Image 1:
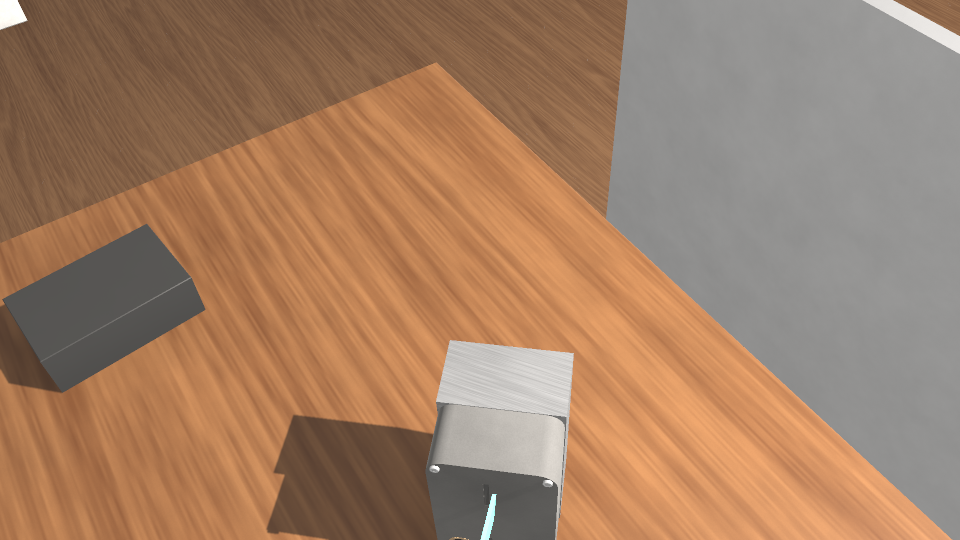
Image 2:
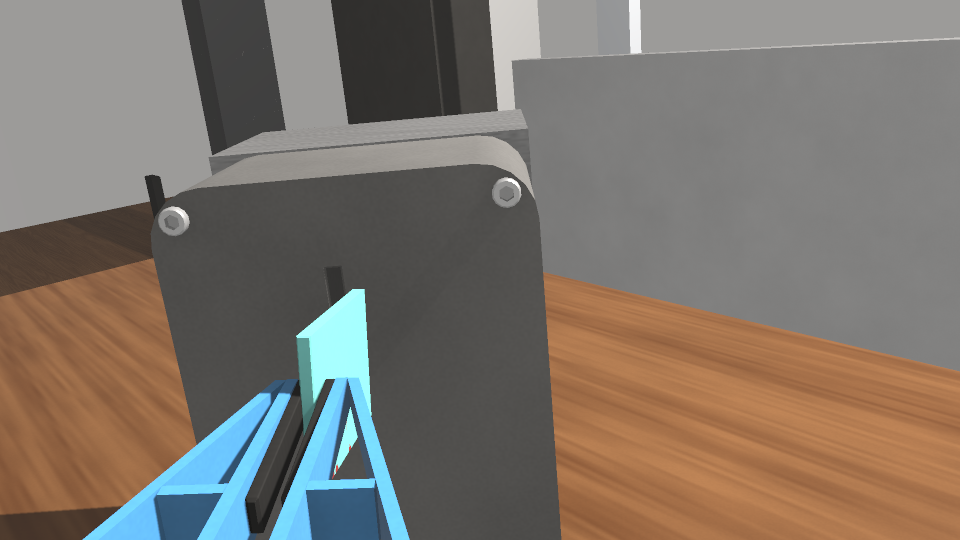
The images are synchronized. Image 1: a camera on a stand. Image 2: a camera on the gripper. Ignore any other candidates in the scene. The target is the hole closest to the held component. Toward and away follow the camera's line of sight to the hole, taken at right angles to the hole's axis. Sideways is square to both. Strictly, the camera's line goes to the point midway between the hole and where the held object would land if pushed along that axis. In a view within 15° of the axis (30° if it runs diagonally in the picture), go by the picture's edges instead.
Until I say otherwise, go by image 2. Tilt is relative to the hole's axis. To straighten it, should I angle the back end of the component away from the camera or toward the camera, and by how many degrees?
Away from the camera, 5 degrees

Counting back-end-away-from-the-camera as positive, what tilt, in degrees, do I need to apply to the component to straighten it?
5 degrees

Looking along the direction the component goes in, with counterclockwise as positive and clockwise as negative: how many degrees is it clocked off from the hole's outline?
-3°

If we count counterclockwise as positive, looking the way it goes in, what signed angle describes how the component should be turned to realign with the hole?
3°

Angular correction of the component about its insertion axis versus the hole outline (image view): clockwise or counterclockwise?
counterclockwise

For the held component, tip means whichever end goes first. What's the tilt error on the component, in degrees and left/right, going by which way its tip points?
7° right

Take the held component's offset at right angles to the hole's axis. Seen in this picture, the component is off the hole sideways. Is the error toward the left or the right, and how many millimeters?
Toward the right, 5 mm

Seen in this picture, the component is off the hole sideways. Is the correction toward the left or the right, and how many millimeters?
Toward the left, 5 mm
